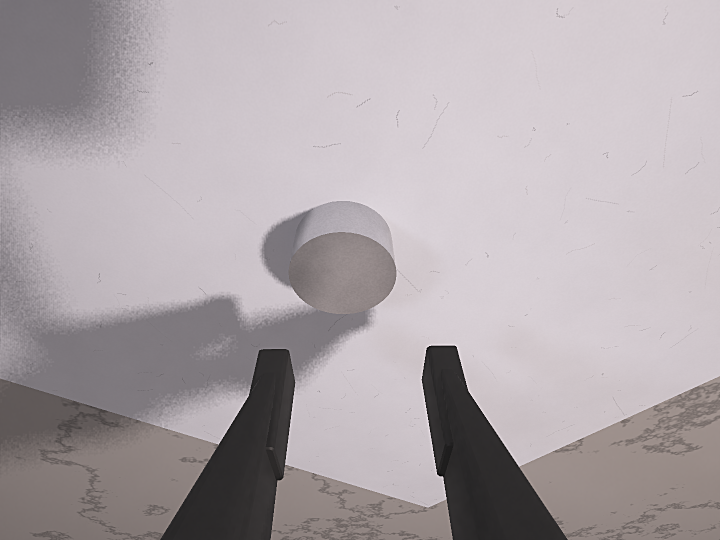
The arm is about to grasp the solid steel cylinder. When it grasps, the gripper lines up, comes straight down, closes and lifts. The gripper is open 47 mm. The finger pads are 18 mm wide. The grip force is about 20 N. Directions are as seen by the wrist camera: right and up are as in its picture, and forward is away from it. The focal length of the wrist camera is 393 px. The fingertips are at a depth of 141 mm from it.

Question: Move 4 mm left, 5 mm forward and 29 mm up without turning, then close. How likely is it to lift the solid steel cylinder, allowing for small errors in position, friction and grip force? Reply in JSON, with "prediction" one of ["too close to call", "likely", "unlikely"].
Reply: {"prediction": "too close to call"}

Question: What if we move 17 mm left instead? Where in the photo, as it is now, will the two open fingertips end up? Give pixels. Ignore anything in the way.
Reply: [245, 366] and [376, 363]

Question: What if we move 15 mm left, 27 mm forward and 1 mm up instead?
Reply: [268, 349] and [378, 347]
